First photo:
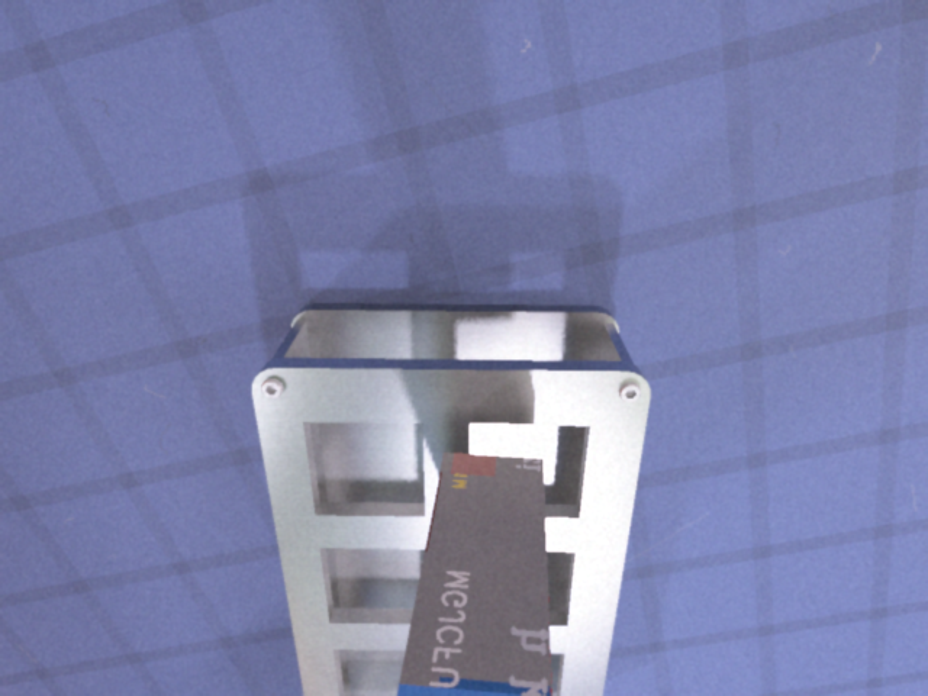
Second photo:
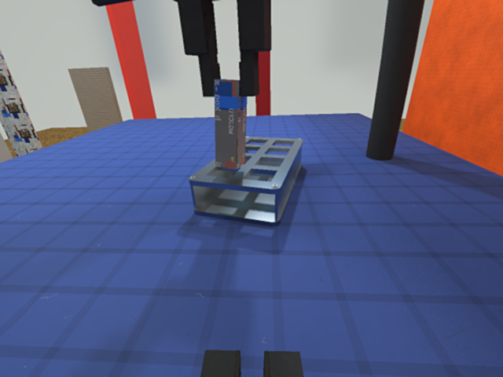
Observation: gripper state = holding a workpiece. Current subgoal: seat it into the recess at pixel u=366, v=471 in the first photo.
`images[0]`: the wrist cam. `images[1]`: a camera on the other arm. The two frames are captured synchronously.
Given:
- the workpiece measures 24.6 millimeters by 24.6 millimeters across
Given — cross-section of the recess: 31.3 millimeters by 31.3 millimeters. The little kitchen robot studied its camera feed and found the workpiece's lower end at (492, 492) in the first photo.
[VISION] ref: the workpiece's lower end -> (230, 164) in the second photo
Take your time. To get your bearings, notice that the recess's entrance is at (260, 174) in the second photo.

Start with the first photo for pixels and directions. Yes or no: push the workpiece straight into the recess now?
No. Swing the workpiece's tail end 4° right and 3° towards the camera, pivoting on its tip. Shift the workpiece 33.4 mm left and 4.7 mm away from the camera. Then guide it straight in.
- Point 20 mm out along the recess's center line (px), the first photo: (354, 522)
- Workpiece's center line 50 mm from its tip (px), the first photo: (478, 675)
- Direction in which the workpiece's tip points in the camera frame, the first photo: [0.09, -0.47, 0.88]
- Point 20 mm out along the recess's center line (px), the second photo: (259, 157)
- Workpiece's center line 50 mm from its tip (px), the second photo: (231, 118)
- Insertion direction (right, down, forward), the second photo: [0.04, 0.90, 0.44]
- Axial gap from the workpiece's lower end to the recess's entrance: 9.3 mm
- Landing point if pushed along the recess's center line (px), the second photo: (231, 172)
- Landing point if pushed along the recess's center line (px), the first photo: (491, 469)
